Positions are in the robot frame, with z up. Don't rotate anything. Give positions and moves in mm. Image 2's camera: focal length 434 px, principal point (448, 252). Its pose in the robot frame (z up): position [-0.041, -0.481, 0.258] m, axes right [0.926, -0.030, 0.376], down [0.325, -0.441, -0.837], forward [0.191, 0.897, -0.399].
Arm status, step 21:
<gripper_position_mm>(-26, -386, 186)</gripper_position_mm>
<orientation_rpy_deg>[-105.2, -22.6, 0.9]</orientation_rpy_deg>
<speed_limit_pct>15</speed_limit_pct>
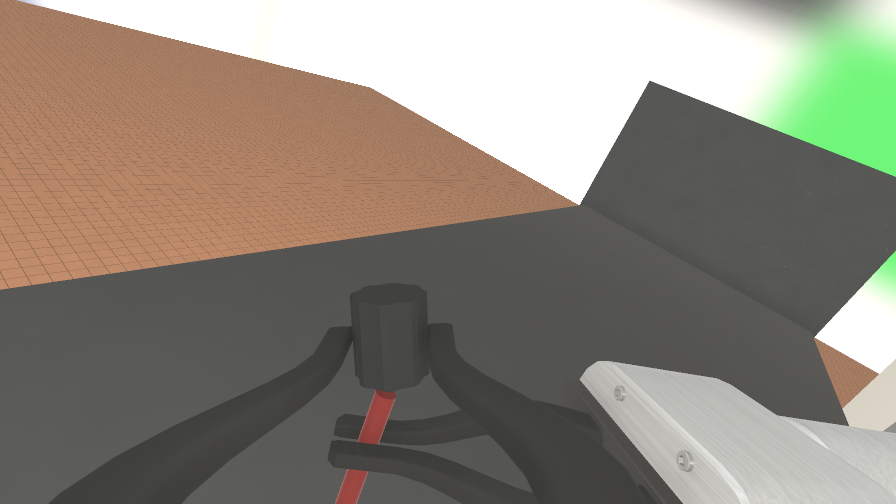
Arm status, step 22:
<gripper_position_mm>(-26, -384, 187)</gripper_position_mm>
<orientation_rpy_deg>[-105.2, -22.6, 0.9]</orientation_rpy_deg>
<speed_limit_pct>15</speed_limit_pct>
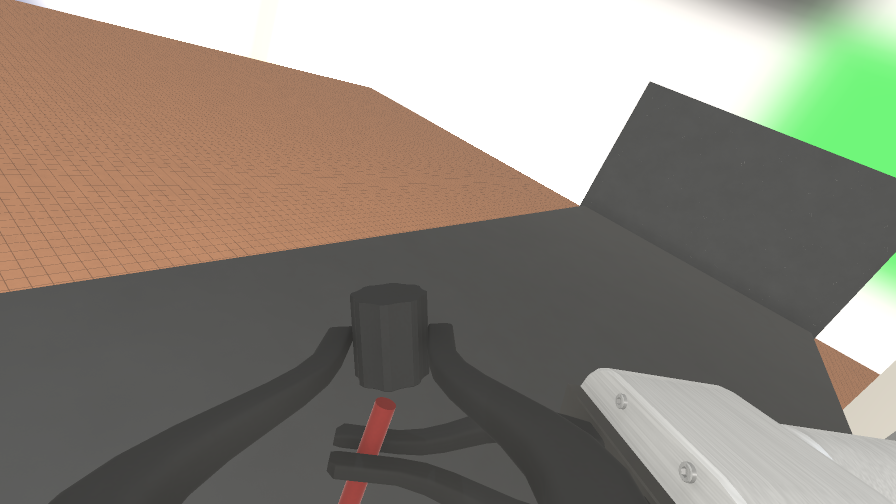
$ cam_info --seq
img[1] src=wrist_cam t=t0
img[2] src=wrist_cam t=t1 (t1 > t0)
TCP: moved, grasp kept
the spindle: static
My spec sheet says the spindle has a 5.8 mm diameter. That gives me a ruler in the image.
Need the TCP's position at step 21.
(-26, -386, 186)
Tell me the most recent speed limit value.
15%
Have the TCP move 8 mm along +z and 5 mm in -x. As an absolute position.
(-31, -384, 195)
